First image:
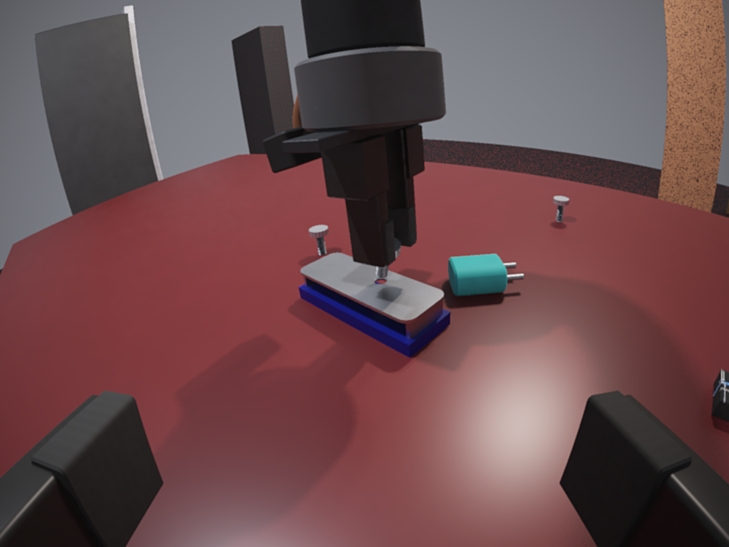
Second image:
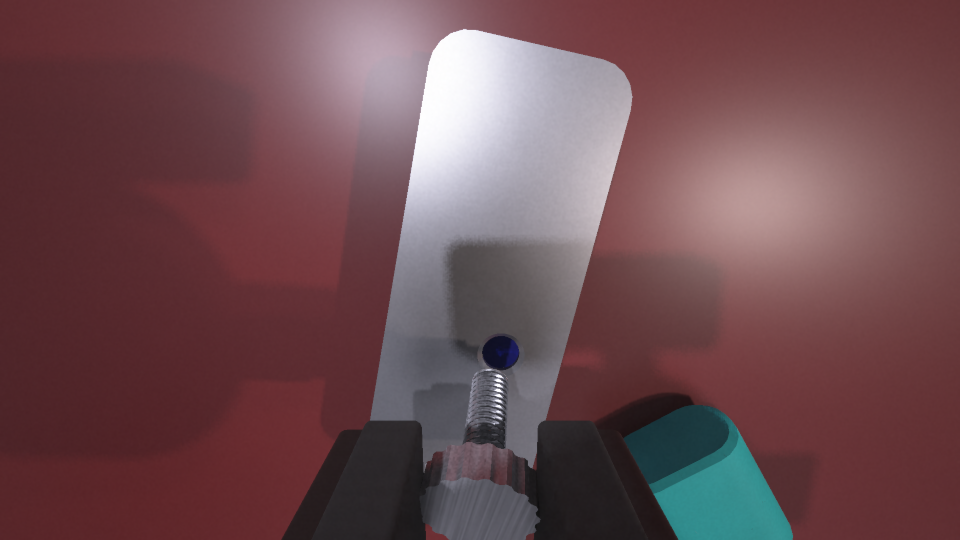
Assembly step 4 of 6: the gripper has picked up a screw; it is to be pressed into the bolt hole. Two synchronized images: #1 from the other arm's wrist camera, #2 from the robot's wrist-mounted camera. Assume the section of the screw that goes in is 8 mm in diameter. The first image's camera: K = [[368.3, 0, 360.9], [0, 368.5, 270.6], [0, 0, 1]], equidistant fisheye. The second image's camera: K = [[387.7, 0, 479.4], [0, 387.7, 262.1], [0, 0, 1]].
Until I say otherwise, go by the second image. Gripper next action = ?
Tilt the screw's tail end 7 deg right and 17 deg toward the camera, pivoting on its tip. Move the screw 2.8 mm right and 2.7 mm toward the camera. Then slide it straight in.
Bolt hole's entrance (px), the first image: (380, 280)
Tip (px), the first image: (381, 275)
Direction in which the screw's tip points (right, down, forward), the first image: [-0.08, 0.74, 0.67]
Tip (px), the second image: (490, 380)
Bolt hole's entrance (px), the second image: (500, 355)
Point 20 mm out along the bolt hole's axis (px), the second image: (506, 405)
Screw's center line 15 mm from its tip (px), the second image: (484, 442)
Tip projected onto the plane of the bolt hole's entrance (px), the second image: (489, 367)
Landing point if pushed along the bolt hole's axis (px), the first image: (382, 282)
